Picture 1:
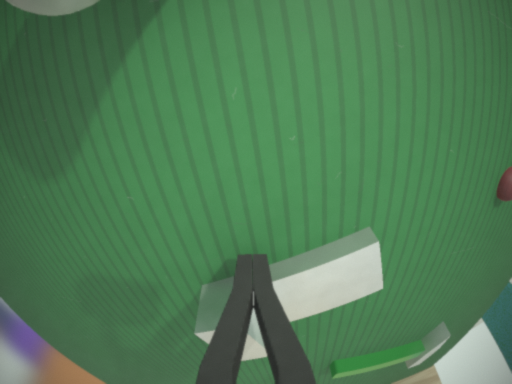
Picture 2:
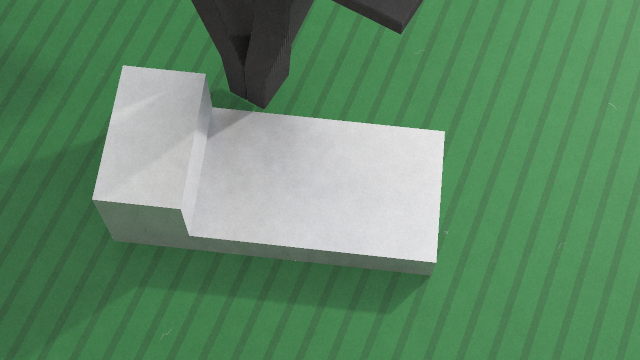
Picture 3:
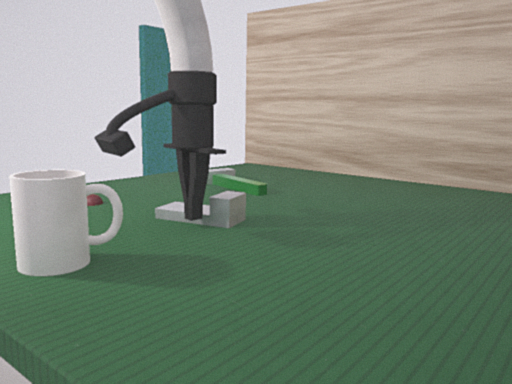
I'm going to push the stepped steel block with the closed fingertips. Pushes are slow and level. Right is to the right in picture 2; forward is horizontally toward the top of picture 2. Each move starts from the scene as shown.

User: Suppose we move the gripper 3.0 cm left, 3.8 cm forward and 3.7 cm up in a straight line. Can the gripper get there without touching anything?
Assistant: Yes.

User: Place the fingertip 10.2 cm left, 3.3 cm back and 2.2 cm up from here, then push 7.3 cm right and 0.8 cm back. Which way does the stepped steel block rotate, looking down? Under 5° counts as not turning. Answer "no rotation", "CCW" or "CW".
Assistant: no rotation

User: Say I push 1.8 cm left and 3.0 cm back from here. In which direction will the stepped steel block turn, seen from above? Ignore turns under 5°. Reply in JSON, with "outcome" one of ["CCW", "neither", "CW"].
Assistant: {"outcome": "CCW"}

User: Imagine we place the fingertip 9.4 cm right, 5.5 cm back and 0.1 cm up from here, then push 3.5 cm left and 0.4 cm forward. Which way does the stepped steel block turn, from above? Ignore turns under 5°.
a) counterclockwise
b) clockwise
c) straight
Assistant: c

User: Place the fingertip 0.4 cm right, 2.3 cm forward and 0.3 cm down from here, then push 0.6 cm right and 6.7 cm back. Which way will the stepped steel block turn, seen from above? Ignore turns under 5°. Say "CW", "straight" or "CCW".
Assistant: CW

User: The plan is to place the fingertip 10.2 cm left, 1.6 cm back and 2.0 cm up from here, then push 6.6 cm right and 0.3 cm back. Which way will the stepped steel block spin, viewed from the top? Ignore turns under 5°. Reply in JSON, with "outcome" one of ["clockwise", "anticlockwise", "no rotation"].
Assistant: {"outcome": "clockwise"}

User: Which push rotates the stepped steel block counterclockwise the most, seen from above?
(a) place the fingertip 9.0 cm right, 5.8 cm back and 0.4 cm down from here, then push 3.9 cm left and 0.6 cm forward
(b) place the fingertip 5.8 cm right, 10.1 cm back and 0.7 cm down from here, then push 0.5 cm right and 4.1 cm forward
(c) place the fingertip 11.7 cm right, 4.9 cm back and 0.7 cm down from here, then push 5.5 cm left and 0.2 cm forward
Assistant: (b)

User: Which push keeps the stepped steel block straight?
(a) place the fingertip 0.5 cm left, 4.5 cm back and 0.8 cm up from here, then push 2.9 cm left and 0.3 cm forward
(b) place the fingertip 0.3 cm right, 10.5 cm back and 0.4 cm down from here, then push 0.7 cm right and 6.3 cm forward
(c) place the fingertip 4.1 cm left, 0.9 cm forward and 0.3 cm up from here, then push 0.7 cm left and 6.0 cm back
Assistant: (a)
